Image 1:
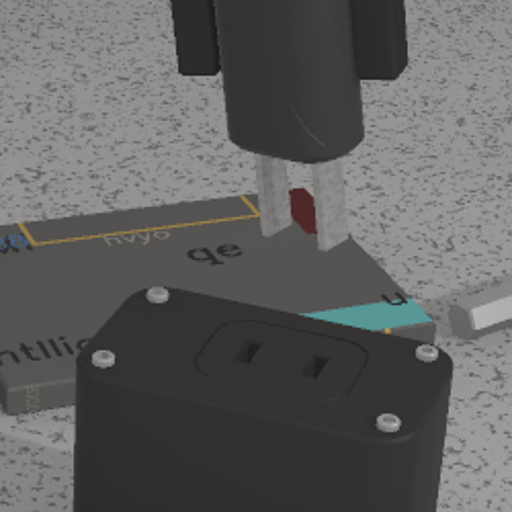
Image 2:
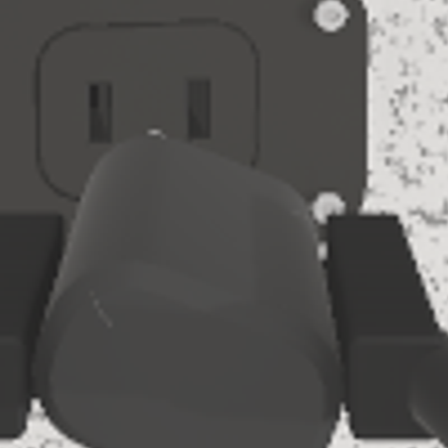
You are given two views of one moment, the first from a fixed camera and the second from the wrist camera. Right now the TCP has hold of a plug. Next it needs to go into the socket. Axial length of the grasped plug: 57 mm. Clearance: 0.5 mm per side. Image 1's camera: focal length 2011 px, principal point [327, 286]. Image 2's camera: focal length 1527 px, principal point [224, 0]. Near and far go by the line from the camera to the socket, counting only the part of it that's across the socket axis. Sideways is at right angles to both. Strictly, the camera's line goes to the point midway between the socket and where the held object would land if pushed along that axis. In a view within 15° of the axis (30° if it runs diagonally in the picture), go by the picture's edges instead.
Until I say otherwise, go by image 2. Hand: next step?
Tilt the plug's tail end 8 degrees right and 4 degrees away from the camera, pivoting on its tip. Turn it 22 degrees counterclockwise, as seen from its tail end. Move the plug 2 mm left and 2 mm towards the camera. Then slide it straight in.
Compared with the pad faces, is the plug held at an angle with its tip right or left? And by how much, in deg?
0 degrees
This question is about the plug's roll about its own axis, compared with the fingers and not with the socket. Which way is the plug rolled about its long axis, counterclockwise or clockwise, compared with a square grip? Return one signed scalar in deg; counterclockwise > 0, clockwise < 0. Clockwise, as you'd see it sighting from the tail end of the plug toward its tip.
-22
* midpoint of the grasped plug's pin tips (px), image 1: [305, 238]
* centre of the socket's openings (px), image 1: [282, 358]
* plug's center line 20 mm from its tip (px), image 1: [295, 129]
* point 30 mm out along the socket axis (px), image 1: [293, 207]
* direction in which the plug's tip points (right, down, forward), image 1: [0.08, 0.91, 0.42]
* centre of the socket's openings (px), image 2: [148, 111]
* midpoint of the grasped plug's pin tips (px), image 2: [199, 176]
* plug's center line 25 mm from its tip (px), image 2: [195, 249]
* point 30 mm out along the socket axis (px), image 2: [179, 179]
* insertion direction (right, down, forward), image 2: [-0.16, -0.18, 0.97]
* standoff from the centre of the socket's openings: 25 mm
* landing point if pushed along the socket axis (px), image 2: [171, 119]
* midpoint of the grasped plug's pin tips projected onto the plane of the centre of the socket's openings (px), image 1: [295, 365]
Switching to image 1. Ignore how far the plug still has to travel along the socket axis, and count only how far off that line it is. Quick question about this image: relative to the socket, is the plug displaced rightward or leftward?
It's displaced rightward.
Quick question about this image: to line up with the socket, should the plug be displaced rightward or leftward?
It should be displaced leftward.
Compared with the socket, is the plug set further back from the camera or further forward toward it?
Further forward
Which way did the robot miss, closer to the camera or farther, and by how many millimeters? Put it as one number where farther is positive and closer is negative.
-2 mm
